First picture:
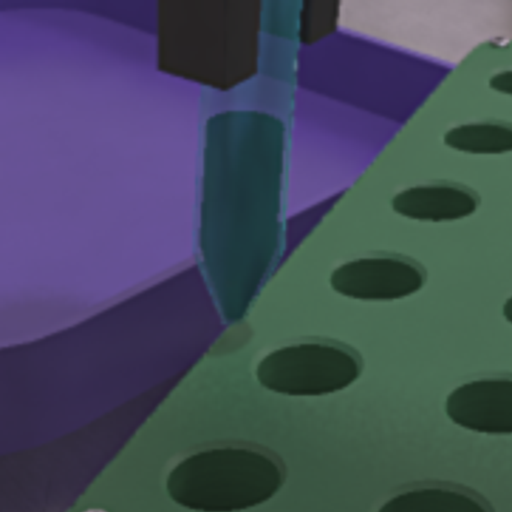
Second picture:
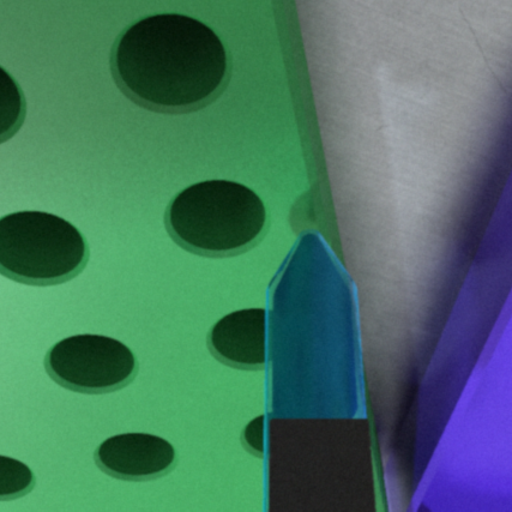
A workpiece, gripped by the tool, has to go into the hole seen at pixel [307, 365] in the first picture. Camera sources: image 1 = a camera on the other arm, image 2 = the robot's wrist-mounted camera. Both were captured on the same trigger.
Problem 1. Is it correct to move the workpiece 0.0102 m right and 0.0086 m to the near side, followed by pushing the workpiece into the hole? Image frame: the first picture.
No. Tilt the workpiece's rear end 3.0° left, pivoting on its leading end. Then make that move, and guide it straight in.
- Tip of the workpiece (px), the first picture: (233, 320)
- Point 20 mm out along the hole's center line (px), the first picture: (309, 234)
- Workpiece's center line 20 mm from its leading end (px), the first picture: (241, 192)
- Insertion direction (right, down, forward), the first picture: [-0.07, 0.94, 0.33]
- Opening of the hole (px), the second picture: (217, 220)
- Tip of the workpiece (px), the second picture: (310, 236)
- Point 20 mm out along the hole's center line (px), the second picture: (218, 324)
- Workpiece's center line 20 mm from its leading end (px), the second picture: (313, 344)
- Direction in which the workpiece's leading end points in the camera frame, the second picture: [0.00, -0.70, 0.72]
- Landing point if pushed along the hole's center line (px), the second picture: (308, 225)
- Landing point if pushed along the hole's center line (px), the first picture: (233, 334)
